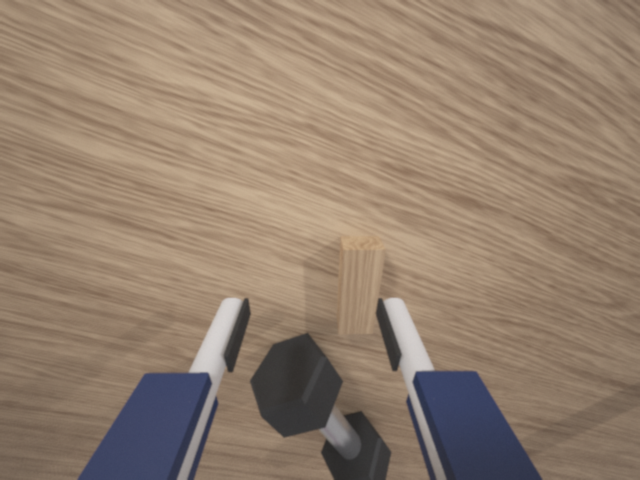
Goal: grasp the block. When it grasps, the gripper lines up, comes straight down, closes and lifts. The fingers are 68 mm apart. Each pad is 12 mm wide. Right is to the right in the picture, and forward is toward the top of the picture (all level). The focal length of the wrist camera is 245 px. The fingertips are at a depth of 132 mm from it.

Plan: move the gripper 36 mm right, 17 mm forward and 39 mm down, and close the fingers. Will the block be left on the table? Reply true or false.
false

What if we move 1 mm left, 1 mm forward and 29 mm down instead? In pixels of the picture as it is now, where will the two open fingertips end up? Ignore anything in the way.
[259, 272] and [365, 272]

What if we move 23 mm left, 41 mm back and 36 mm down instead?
[238, 313] and [329, 313]
